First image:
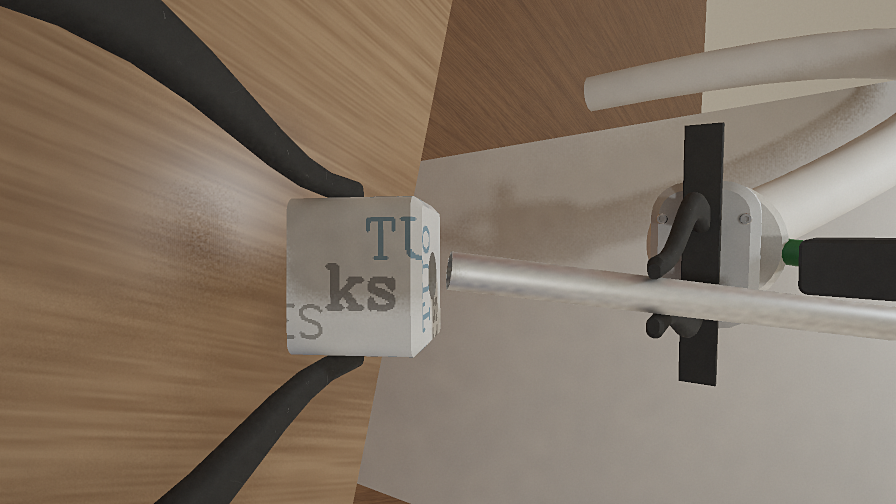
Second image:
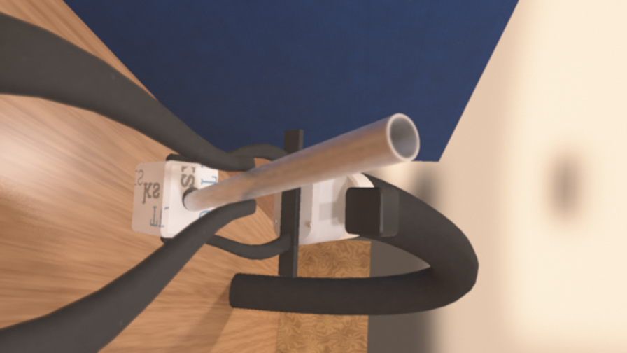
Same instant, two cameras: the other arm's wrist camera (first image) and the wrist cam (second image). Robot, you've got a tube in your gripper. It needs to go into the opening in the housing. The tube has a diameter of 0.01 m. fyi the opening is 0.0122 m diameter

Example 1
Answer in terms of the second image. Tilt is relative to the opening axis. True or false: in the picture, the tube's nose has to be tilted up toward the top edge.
True
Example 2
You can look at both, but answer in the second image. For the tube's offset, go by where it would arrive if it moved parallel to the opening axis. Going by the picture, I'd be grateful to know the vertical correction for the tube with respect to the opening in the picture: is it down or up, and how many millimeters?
Up, 1.3 mm
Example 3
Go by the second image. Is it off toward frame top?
No
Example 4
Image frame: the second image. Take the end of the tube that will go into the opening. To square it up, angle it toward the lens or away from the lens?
Toward the lens
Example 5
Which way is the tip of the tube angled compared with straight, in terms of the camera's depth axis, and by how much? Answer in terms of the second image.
Away from the camera, 16°
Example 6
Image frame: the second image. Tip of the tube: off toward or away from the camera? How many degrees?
Away, 16°
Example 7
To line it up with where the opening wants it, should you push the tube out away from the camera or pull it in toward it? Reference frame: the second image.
Push out
